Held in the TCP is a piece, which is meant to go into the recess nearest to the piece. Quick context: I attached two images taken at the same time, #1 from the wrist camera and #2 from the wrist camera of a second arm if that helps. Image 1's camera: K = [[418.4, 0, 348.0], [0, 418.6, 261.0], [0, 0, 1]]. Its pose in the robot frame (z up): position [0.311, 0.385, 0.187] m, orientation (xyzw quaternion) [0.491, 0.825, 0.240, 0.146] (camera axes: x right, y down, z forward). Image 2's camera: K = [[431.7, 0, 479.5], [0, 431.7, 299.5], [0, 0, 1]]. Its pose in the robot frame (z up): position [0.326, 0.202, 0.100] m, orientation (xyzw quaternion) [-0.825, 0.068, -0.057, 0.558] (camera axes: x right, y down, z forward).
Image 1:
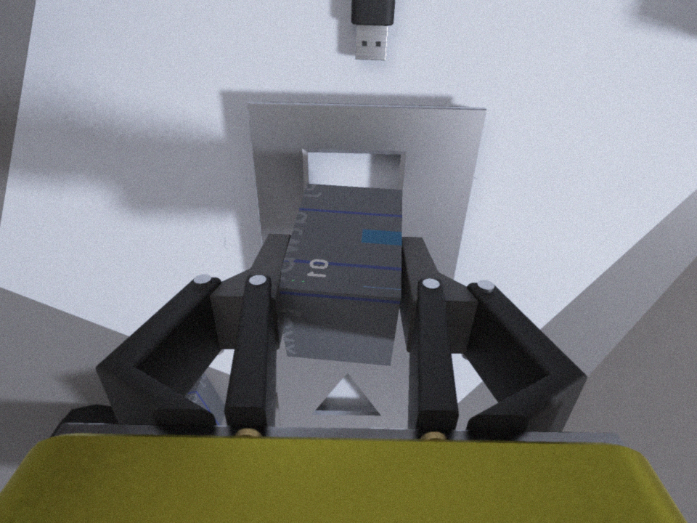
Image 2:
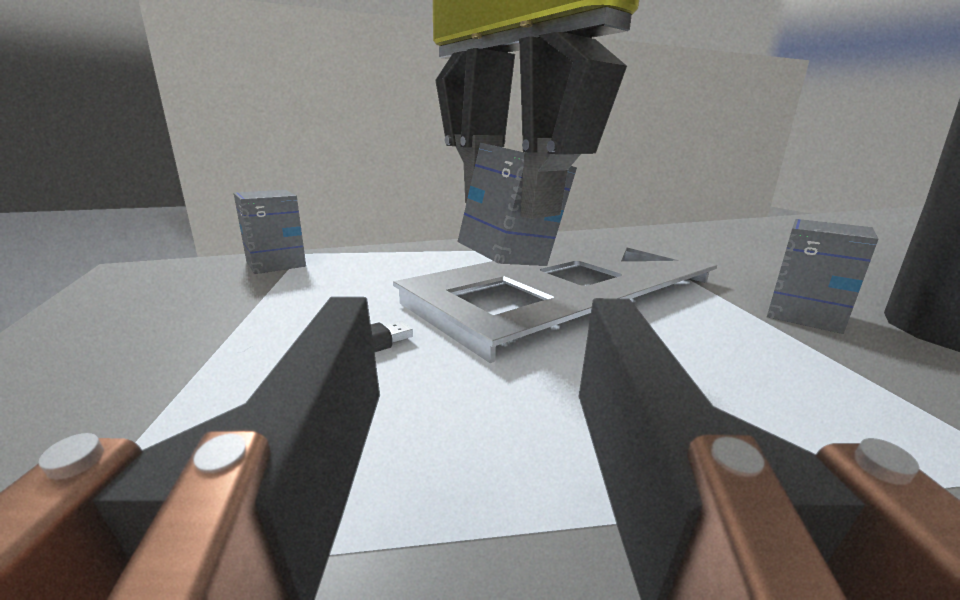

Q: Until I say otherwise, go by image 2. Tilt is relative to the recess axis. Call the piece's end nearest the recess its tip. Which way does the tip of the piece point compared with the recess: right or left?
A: Left
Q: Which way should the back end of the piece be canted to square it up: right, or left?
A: It should be canted left.
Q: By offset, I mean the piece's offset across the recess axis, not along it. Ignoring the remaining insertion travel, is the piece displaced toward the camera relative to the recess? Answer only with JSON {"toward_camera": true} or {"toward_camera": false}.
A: {"toward_camera": false}
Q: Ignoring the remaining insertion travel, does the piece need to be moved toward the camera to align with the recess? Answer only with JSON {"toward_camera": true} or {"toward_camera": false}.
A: {"toward_camera": true}
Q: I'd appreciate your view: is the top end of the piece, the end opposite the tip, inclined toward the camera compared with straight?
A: No
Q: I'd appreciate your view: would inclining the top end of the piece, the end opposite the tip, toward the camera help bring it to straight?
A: Yes
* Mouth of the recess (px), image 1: (353, 198)
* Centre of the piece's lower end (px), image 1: (353, 223)
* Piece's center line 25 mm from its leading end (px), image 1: (347, 267)
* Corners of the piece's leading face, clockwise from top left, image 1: (306, 183), (402, 189), (394, 258), (311, 252)
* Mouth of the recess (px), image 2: (499, 293)
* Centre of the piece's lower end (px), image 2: (502, 254)
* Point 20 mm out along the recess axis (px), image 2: (500, 259)
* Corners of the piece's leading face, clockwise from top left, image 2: (457, 241), (505, 246), (547, 266), (498, 263)
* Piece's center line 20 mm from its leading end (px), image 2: (511, 218)
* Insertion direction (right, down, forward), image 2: [-0.02, 0.93, 0.37]
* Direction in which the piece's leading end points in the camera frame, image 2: [-0.24, 0.92, 0.31]
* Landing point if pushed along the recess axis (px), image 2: (500, 293)
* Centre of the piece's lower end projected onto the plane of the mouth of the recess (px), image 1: (353, 200)
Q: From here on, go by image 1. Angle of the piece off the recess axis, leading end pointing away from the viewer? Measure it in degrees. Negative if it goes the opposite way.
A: -12
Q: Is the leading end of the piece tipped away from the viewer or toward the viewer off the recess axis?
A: Toward
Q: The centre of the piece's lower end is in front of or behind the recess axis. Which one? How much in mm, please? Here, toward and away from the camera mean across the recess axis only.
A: 1.1 mm behind
